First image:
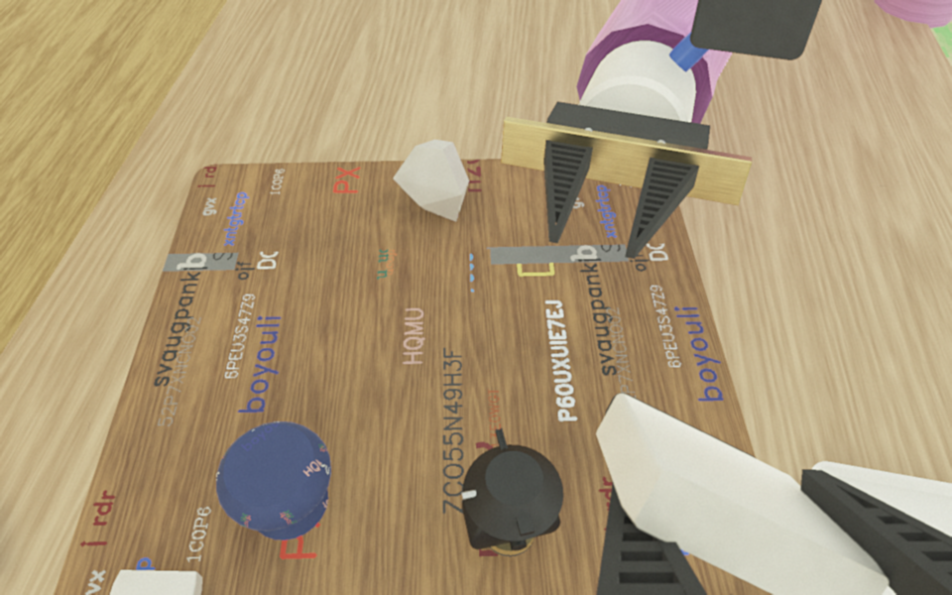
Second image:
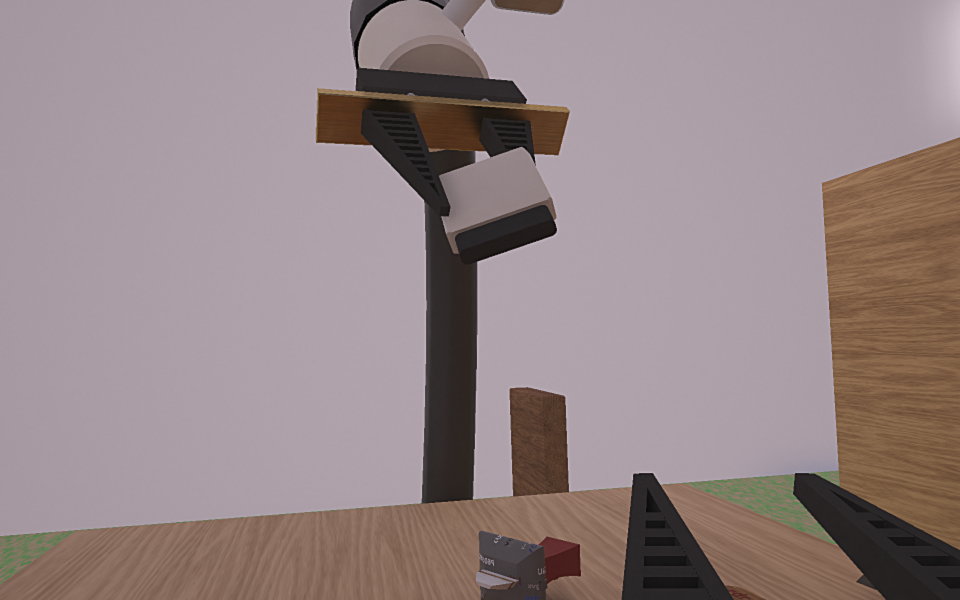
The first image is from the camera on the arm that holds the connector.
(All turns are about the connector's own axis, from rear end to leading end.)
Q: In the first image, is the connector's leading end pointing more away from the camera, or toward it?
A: away

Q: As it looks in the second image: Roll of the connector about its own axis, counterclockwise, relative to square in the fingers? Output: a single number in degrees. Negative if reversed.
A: 26

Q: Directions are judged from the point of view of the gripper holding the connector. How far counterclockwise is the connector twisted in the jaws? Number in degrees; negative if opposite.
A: -26

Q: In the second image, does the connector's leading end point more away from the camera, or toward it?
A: toward
